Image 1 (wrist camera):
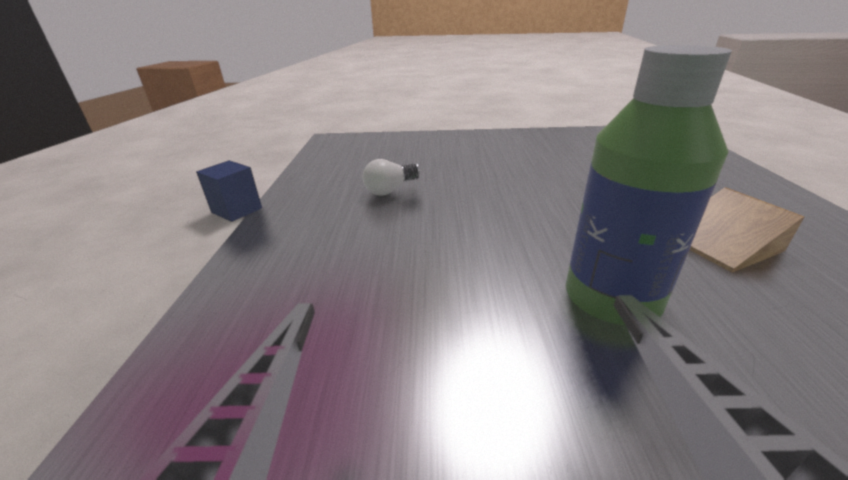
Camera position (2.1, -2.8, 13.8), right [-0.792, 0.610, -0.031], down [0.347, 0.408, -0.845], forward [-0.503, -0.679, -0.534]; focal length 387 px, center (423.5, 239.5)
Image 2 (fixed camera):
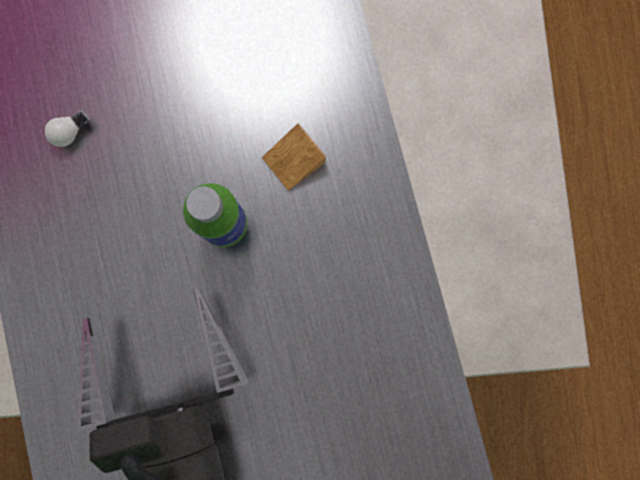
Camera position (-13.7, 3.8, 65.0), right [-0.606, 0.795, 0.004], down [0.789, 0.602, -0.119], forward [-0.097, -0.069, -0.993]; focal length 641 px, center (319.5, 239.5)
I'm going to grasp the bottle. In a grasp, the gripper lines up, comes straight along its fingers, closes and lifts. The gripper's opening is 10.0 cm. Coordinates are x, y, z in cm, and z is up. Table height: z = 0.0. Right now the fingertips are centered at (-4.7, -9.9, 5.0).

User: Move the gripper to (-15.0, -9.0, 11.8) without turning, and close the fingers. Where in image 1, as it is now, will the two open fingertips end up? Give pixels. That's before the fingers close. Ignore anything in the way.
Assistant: (558, 55) and (841, 45)

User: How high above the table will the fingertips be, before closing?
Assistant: 11.8 cm

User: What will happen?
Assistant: It slips out as the fingers close.

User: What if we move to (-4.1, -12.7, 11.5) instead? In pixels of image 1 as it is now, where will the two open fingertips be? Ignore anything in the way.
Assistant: (215, 95) and (566, 83)

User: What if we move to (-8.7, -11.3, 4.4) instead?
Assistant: (392, 259) and (632, 252)

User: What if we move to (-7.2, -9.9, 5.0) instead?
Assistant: (376, 278) and (651, 271)

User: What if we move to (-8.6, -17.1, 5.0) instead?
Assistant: (327, 200) and (523, 195)

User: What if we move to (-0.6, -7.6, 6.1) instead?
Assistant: (181, 406) and (626, 397)
